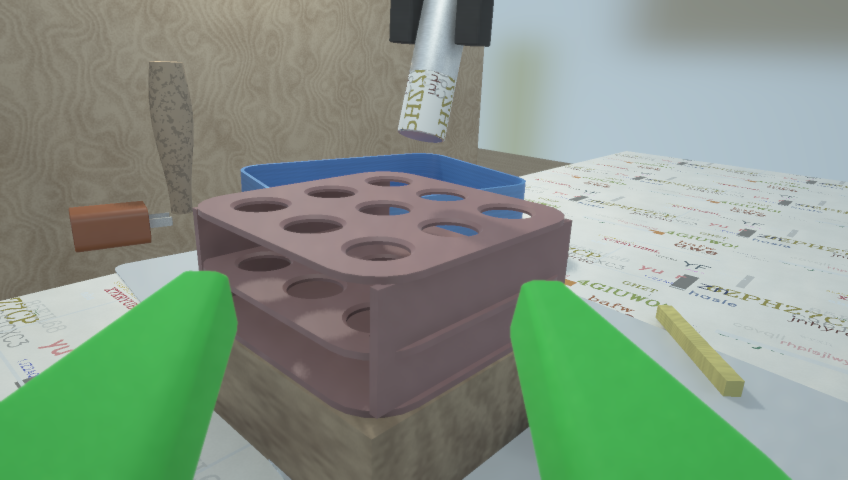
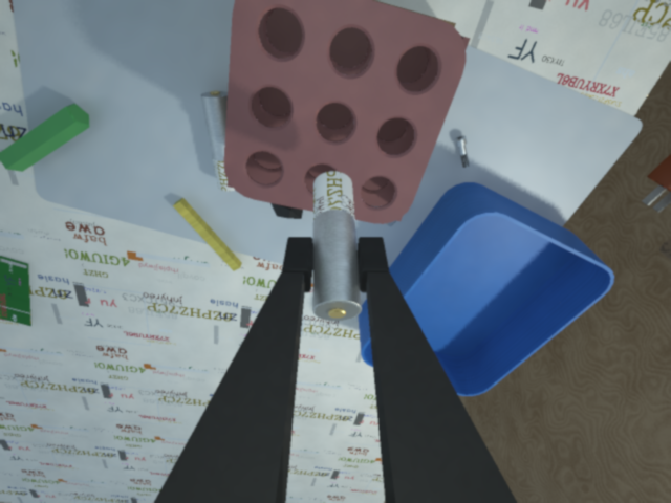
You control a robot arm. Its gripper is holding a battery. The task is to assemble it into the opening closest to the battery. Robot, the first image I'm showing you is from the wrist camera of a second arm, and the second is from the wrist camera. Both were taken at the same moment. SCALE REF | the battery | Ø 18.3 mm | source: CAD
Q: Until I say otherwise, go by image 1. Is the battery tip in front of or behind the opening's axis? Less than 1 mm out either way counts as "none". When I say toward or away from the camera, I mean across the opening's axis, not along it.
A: In front
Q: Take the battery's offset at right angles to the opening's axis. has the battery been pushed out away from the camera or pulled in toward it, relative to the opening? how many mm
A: pulled in toward the camera, 4.6 mm
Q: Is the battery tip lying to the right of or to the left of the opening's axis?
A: Left
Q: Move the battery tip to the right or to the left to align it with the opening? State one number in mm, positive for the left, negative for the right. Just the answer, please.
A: -9.4
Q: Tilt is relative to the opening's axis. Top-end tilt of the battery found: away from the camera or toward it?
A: The top end is tilted 19° away from the camera.
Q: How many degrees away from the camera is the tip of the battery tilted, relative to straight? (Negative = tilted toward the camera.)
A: -19°
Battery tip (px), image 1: (420, 136)
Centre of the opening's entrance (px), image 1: (442, 194)
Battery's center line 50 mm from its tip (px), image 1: (446, 9)
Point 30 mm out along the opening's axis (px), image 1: (445, 118)
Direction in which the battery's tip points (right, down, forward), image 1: [-0.20, 0.98, -0.02]
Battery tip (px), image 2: (332, 185)
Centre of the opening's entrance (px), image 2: (322, 181)
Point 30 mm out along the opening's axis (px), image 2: (320, 207)
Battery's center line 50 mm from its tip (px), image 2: (336, 276)
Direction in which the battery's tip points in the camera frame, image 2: [-0.03, -0.83, 0.56]
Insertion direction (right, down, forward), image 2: [-0.01, -0.57, 0.82]
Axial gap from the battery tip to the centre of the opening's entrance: 23.3 mm
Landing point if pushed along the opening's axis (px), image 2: (332, 166)
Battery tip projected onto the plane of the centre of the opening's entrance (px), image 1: (418, 196)
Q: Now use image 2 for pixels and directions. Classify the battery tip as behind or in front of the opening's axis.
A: In front
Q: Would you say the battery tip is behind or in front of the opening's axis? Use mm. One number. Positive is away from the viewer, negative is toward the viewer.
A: -8.8
